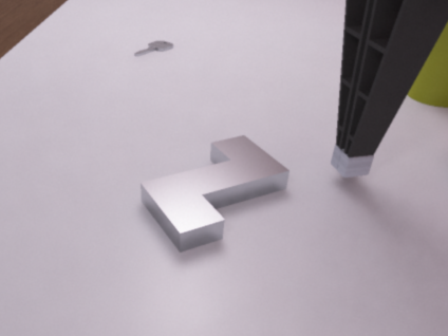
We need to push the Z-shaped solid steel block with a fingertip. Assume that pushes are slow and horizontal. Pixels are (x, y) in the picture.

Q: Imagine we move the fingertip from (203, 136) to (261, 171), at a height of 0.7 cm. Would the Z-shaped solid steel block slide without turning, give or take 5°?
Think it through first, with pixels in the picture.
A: In the picture, it goes mostly right.
The center of mass is at (216, 185).
The push's line passes above the center of mass.
Pushing right, above the center of mass, turns it clockwise.
Answer: No
